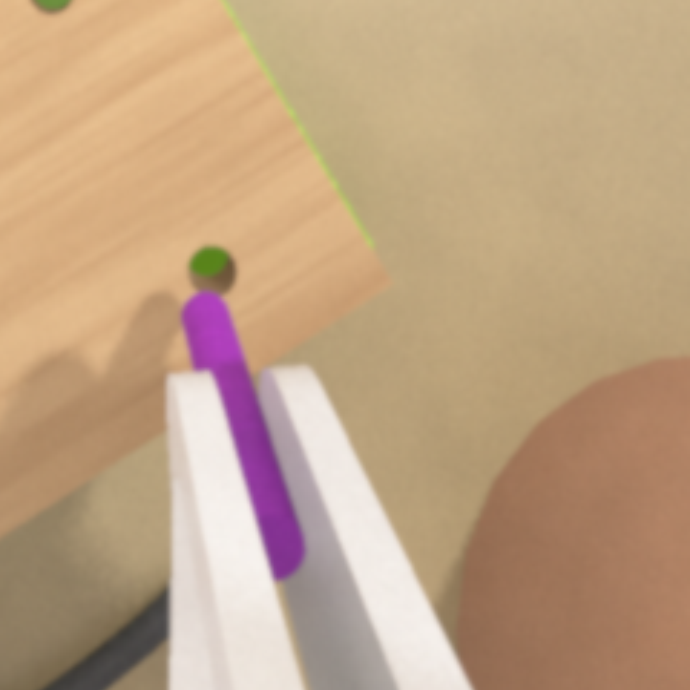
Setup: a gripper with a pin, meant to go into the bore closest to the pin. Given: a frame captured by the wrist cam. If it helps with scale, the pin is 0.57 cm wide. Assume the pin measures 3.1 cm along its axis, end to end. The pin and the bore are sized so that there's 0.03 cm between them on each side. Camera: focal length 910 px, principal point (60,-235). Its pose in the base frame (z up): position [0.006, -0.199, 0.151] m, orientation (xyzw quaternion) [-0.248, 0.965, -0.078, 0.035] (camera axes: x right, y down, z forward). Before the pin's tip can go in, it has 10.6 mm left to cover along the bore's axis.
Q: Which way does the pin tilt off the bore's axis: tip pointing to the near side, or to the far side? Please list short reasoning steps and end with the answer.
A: Tip at (205,316)
30 mm back along its center line: (268,536)
If it were straight, that would be at (250,467)
The difference has a component of 75.4 px to the far side
At about 13.35 px/mm, that's 75.4 / 13.35 = 5.6 mm
Its tail end leans asin(5.6 / 30) = 11° that way, so its tip points to the near side
Final answer: near side
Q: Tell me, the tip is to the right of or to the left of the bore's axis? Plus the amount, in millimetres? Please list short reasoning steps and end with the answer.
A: Tip at (205,316), bore at (212,271)
Gap along the axis ≈ 10.6 mm
Pushed straight in, it lands at (194,280)
Its miss has a component of 19.6 px left
Scale that way ≈ 7.77 px/mm
Offset = 19.6 / 7.77 = 2.5 mm
Final answer: left, 2.5 mm
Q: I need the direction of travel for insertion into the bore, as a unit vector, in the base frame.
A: [0.00, 0.00, -1.00]
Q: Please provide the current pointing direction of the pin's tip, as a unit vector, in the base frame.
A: [0.13, -0.14, -0.98]
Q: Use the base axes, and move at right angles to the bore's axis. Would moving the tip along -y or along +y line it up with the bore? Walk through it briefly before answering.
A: Move right ≈ 2.5 mm, along [-0.68, -0.73, 0.00]
Move to the far side ≈ -0.4 mm, along [-0.73, 0.68, 0.00]
y: 2.5 × -0.73 + -0.4 × 0.68 = -2.1 mm
Final answer: -y
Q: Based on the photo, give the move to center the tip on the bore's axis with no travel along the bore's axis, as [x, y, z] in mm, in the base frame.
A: [-1.4, -2.1, 0.0]
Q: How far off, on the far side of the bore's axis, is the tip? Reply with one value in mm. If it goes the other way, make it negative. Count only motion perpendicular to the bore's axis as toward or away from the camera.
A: +0.4
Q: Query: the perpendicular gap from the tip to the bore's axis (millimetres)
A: 2.5 mm
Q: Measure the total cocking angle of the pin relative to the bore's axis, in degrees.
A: 11°
